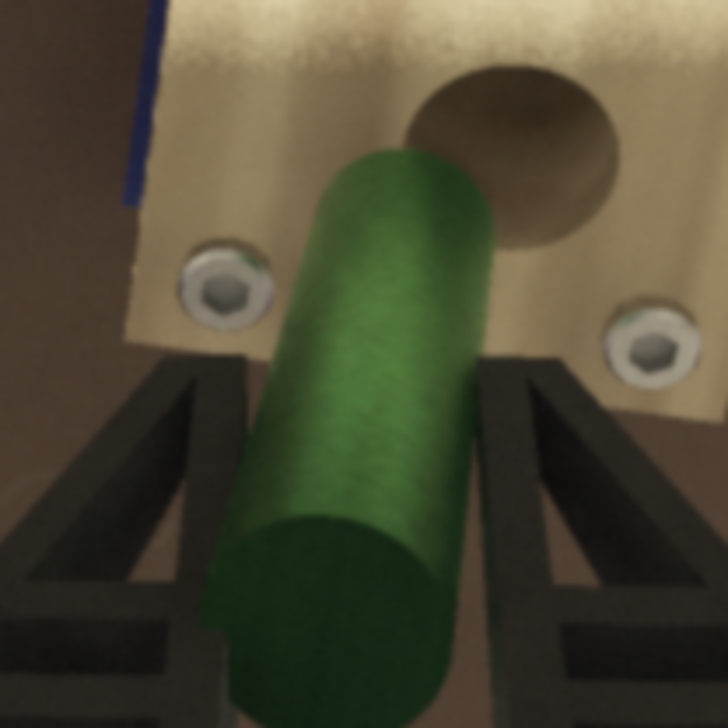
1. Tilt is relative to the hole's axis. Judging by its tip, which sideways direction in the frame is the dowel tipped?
Right

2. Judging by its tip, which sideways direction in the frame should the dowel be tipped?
Left

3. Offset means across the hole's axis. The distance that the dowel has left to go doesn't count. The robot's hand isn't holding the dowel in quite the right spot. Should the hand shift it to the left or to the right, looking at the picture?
It should shift it to the right.

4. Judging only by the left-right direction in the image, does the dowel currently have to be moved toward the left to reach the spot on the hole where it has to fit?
No

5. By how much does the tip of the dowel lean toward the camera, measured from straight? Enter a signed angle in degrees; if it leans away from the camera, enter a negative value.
-12.5°

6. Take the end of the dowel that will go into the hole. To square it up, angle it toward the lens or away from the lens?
Toward the lens

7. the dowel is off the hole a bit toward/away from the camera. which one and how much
away, 1.7 mm

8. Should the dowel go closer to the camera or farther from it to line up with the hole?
Closer

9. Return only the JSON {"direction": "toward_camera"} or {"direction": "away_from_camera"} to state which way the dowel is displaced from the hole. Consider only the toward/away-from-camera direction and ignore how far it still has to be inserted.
{"direction": "away_from_camera"}
